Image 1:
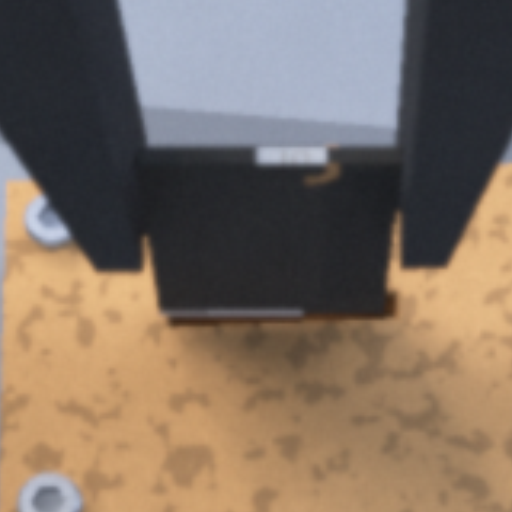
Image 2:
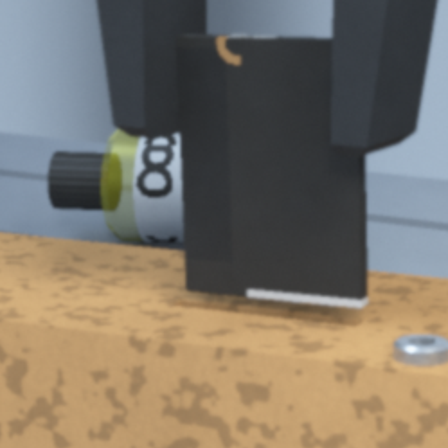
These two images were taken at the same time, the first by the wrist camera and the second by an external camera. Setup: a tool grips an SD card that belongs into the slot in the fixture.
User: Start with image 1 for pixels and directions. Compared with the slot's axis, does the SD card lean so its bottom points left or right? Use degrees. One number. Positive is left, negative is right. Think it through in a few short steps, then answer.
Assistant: Bottom at (271, 306)
30 mm back along its center line: (269, 166)
If it were straight, that would be at (263, 173)
The difference has a component of 7.3 px right
At about 11.06 px/mm, that's 7.3 / 11.06 = 0.7 mm
Its back end leans asin(0.7 / 30) = 1° that way, so its bottom points left
So: 1

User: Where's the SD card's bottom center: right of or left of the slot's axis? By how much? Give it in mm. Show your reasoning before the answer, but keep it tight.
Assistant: Bottom at (271, 306), slot at (282, 309)
Gap along the axis ≈ 1.8 mm
Pushed straight in, it lands at (272, 312)
Its miss has a component of 11.0 px left
Scale that way ≈ 9.23 px/mm
Offset = 11.0 / 9.23 = 1.2 mm
So: left, 1.2 mm

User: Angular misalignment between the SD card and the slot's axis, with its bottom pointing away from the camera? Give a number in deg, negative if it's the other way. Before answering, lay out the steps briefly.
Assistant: Bottom at (271, 306)
30 mm back along its center line: (269, 166)
If it were straight, that would be at (263, 173)
The difference has a component of 6.5 px away from the camera
At about 9.81 px/mm, that's 6.5 / 9.81 = 0.7 mm
Its back end leans asin(0.7 / 30) = 1° that way, so its bottom points toward the camera
So: -1
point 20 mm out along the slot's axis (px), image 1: (278, 227)
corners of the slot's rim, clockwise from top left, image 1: (167, 300), (396, 292), (398, 317), (167, 326)
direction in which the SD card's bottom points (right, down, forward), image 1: [-0.04, 0.38, 0.92]
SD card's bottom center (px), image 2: (275, 298)
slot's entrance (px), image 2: (265, 312)
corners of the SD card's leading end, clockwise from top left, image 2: (185, 291), (194, 287), (368, 305), (361, 309)
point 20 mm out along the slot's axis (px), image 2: (265, 151)
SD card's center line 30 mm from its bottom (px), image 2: (268, 53)
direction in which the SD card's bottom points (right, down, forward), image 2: [0.02, 0.97, 0.23]
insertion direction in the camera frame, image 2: [-0.01, 0.98, 0.21]
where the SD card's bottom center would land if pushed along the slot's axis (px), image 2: (275, 312)
